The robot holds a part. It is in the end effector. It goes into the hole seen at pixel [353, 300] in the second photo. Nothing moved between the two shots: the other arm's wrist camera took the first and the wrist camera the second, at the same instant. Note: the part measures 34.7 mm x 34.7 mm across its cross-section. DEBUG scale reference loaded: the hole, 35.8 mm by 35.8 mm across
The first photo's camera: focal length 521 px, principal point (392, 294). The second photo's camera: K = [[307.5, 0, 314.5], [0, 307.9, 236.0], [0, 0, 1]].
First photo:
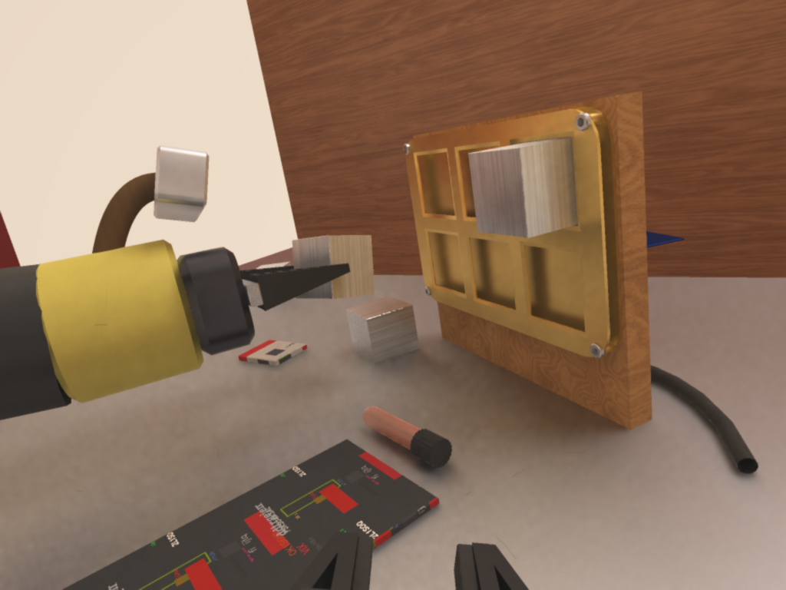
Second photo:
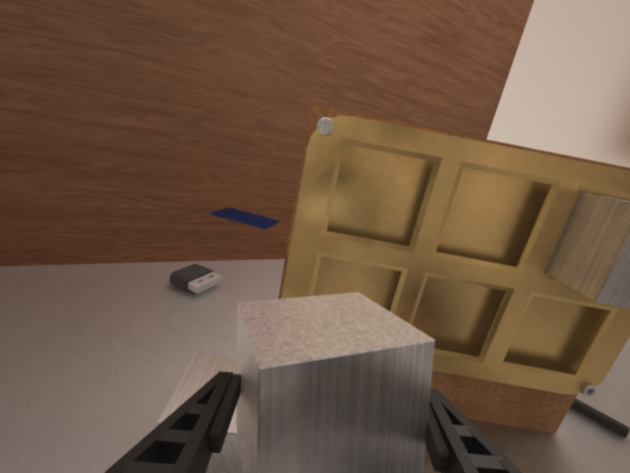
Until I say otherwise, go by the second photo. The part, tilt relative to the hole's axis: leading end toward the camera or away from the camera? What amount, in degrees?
away, 8.8°

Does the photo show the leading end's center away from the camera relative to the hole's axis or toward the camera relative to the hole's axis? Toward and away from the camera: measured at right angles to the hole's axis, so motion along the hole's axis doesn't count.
toward

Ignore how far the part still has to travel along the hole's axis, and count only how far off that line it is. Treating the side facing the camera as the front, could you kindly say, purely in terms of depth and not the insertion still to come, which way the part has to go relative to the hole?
Toward the back

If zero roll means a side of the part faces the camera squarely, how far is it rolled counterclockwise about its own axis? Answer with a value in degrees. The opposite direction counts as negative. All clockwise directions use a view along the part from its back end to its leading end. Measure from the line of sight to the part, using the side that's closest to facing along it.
-30.2

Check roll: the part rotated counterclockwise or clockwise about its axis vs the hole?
counterclockwise

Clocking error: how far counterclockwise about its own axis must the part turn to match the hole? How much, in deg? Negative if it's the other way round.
-6.8

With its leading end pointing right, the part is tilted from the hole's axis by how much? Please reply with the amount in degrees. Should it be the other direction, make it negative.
-22.7

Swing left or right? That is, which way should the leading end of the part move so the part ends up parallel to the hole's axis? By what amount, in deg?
right, 22.7°

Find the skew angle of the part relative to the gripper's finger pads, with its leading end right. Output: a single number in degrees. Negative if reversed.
-21.5
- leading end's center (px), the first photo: (353, 266)
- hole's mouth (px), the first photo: (444, 262)
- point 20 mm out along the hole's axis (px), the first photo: (416, 269)
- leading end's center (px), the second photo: (300, 356)
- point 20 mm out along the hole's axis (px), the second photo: (357, 326)
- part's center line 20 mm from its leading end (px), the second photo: (327, 401)
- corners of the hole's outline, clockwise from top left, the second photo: (321, 256), (402, 272), (382, 341), (306, 327)
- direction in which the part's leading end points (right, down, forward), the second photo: [-0.35, -0.13, 0.93]
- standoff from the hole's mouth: 51.5 mm
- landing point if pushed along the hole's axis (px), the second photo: (309, 277)
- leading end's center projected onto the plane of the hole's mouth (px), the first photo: (426, 247)
